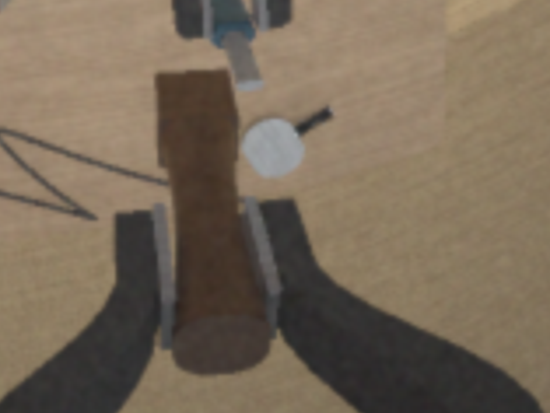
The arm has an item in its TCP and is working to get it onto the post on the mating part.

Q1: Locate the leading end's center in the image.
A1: (192, 93)

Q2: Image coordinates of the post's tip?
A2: (250, 85)

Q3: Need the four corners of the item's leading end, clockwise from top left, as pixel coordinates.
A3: (154, 71), (229, 67), (228, 114), (155, 118)

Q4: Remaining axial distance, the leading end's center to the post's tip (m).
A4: 0.0005 m

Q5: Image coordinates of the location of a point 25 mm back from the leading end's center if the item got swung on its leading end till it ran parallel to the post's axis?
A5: (206, 160)

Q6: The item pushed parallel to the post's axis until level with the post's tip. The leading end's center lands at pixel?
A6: (191, 92)

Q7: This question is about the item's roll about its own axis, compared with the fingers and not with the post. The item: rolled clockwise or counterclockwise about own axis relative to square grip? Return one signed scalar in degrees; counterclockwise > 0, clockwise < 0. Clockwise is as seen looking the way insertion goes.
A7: 0

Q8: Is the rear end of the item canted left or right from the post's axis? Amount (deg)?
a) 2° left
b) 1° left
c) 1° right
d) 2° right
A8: a

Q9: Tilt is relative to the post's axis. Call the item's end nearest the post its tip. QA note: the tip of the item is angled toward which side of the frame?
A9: Right
